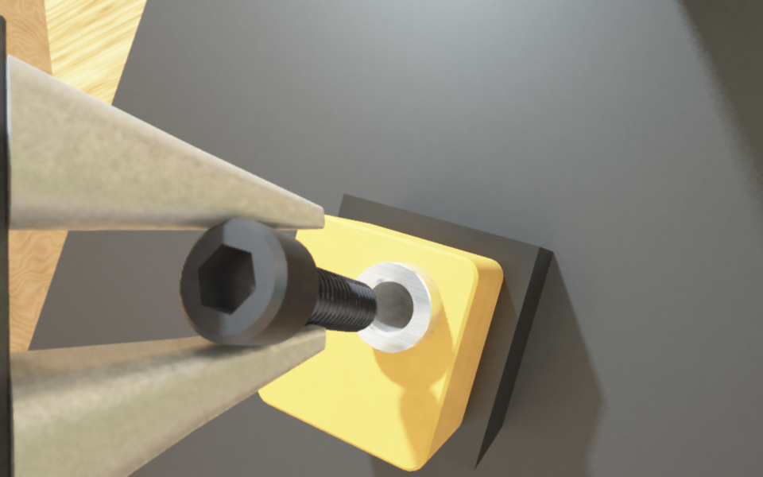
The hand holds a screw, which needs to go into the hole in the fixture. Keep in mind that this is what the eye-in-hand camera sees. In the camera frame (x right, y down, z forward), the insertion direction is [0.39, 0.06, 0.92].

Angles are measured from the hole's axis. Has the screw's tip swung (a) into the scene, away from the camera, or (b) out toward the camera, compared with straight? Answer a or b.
a
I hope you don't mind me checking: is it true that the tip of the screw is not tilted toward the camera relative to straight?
Yes
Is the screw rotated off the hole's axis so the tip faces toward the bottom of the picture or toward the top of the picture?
down
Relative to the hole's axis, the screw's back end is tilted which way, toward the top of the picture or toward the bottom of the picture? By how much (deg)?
up, 8°
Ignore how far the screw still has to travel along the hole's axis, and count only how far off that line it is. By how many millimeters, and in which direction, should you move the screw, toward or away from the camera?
3.6 mm toward the camera
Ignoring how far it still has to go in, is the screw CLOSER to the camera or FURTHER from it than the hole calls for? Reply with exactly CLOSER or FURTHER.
FURTHER
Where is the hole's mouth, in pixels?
[388, 307]
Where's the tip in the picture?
[355, 306]
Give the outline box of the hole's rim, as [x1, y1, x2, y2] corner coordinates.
[364, 281, 412, 333]
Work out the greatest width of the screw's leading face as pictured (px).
48 px
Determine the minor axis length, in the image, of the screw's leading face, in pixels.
43 px
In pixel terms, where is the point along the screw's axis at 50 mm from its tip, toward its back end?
[267, 287]
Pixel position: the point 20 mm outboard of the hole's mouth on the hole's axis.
[362, 311]
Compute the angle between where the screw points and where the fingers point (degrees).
35°
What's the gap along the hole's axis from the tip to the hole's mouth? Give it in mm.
17.5 mm
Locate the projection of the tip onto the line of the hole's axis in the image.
[366, 310]
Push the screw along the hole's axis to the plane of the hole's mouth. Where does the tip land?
[377, 303]
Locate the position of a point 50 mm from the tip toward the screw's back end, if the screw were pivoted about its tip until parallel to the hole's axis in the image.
[255, 321]
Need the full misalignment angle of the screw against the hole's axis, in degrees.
9°
